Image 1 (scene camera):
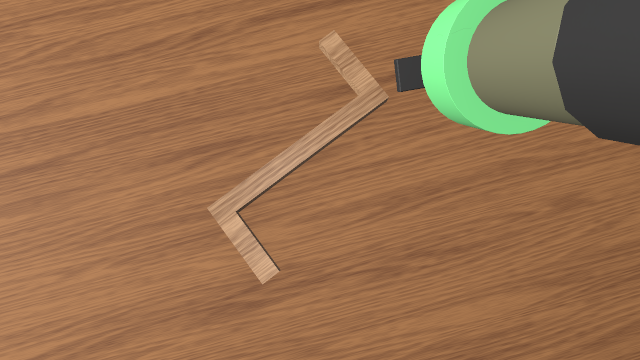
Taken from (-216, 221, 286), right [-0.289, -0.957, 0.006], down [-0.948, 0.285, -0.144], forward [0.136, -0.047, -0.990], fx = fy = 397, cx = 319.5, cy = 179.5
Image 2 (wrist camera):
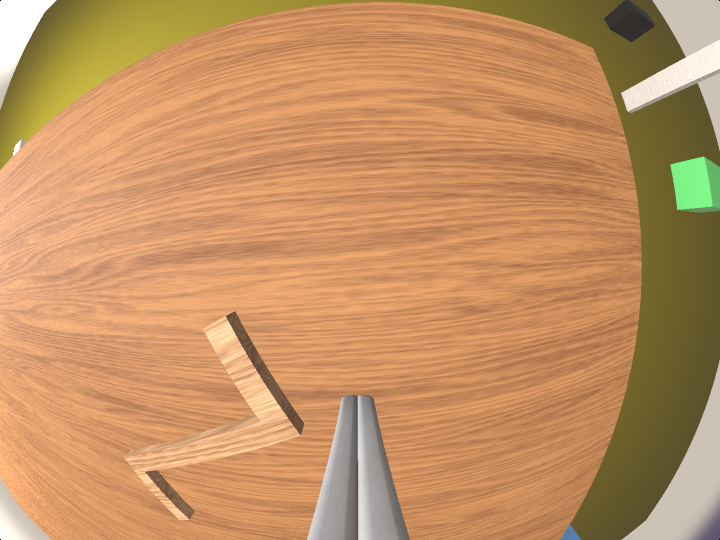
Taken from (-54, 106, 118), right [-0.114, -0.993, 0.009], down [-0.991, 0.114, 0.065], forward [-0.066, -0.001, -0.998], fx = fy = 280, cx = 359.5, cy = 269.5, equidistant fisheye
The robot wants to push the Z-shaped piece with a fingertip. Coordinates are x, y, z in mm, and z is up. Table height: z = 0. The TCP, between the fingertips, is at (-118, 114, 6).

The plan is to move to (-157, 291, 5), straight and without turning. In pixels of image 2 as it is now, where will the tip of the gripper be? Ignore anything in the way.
(116, 433)

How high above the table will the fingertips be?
5 mm

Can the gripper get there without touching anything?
No

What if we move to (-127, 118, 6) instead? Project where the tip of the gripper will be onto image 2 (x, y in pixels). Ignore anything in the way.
(351, 415)
